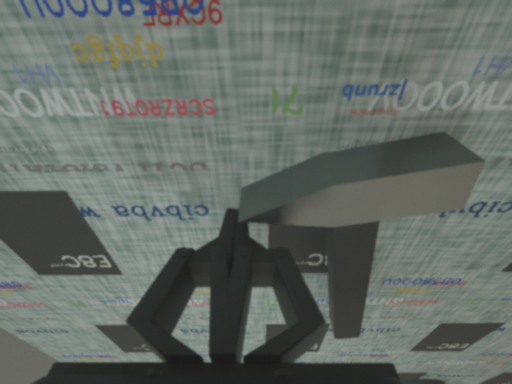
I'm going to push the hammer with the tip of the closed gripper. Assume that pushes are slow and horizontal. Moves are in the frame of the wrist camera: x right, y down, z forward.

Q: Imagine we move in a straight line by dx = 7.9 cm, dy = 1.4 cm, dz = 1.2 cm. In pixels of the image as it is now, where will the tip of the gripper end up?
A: (373, 243)

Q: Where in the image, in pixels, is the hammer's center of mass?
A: (359, 198)

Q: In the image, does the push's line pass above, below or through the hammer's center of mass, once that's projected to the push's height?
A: Below it

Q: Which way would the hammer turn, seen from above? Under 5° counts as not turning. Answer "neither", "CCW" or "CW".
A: CCW

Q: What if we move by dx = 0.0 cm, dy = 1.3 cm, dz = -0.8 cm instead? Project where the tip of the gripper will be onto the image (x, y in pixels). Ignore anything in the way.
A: (237, 248)

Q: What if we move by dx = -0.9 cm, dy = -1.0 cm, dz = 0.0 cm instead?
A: (220, 203)

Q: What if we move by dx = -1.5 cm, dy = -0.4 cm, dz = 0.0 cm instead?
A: (210, 213)

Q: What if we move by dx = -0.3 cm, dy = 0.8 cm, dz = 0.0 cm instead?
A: (232, 235)
